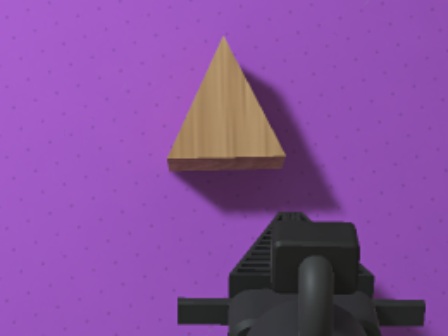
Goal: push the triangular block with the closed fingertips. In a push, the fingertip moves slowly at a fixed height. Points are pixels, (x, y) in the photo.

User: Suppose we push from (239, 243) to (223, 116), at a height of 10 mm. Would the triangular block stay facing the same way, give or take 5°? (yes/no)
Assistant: yes
